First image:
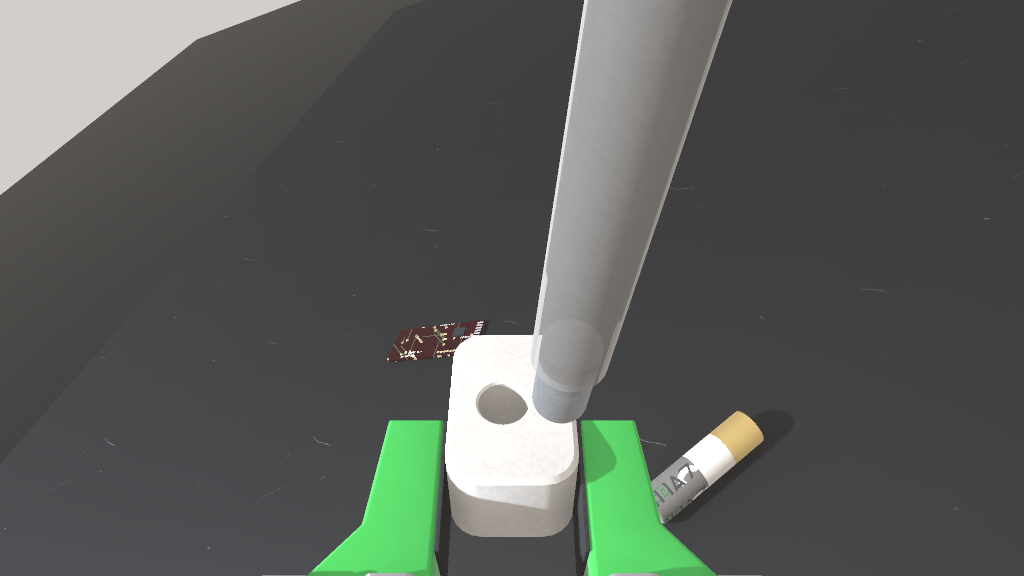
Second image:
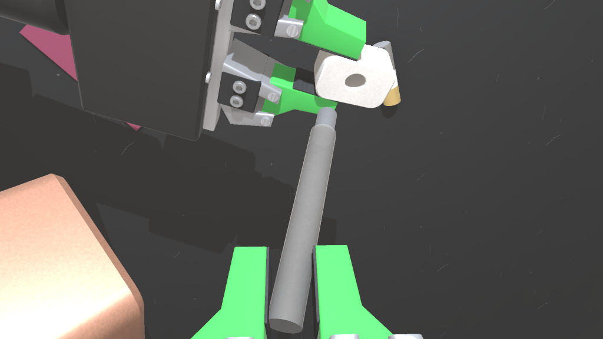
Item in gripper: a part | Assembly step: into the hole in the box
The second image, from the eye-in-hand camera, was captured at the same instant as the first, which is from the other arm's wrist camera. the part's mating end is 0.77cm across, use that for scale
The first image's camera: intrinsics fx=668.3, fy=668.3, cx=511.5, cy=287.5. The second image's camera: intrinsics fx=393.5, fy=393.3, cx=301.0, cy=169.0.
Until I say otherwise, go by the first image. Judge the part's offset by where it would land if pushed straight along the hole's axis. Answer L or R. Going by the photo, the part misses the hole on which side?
R
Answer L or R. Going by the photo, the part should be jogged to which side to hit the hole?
L
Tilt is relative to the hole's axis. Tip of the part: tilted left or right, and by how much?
Left by 4°
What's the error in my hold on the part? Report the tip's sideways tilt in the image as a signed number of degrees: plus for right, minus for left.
-4°
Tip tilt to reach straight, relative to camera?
11° toward the camera.
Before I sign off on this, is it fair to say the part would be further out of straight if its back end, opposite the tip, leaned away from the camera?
No
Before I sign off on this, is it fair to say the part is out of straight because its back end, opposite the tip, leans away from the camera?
No
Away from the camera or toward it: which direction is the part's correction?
Away from the camera.
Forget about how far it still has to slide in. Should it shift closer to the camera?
No
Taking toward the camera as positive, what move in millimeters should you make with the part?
-10 mm
